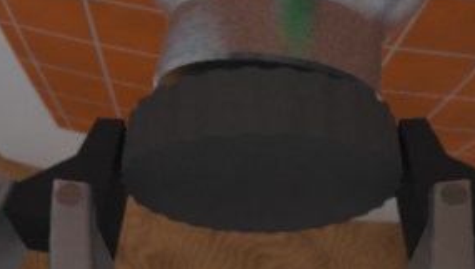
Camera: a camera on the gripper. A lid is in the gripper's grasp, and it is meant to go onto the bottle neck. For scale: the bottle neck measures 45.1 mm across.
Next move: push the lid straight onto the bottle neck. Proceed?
No. Swing the lid's back end 6° left and 8° away from the camera, pivoting on its leading end. Then push it straight on.
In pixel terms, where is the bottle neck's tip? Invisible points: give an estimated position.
(265, 109)
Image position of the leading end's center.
(261, 139)
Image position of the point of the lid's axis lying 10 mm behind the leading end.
(261, 187)
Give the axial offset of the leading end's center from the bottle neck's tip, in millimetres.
6.4
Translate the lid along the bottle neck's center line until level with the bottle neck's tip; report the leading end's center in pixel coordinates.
(265, 109)
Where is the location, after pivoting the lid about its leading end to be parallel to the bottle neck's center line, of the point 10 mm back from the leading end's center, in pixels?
(255, 189)
